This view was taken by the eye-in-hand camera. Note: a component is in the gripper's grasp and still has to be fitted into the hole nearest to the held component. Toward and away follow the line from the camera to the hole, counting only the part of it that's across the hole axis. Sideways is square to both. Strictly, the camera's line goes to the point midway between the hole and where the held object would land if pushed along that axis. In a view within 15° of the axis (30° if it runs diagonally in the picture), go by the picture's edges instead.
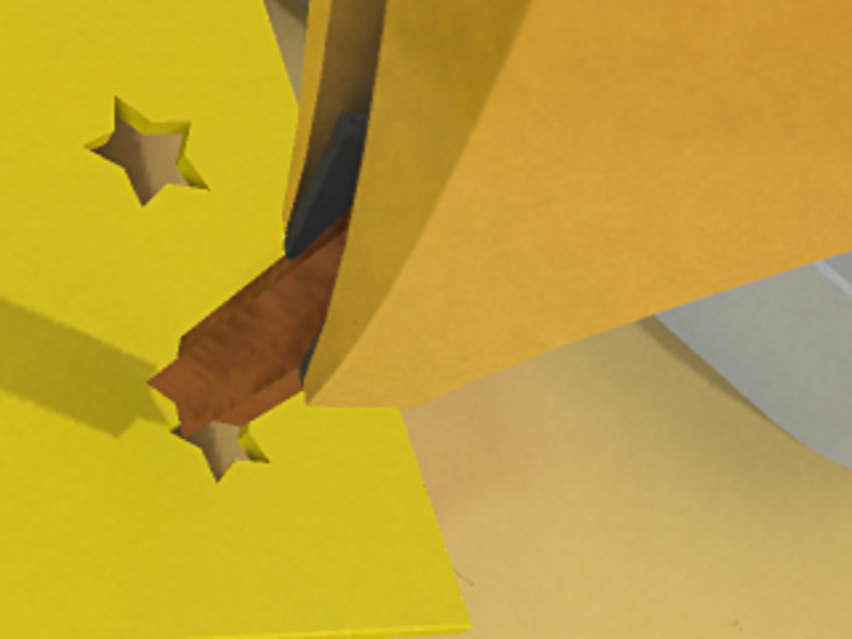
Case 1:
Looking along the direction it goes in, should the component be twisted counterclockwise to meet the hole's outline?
Yes.

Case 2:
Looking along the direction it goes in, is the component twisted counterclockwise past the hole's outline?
No.

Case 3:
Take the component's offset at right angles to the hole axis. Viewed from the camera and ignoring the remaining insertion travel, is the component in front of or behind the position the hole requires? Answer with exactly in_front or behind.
in_front

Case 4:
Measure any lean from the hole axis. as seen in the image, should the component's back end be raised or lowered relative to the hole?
it should be raised.

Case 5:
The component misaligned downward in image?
No

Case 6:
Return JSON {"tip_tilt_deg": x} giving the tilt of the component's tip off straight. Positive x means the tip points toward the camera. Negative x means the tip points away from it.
{"tip_tilt_deg": -7}

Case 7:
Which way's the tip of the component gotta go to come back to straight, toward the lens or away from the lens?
Toward

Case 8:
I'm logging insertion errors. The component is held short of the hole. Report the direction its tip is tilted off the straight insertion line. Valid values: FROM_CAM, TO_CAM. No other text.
FROM_CAM
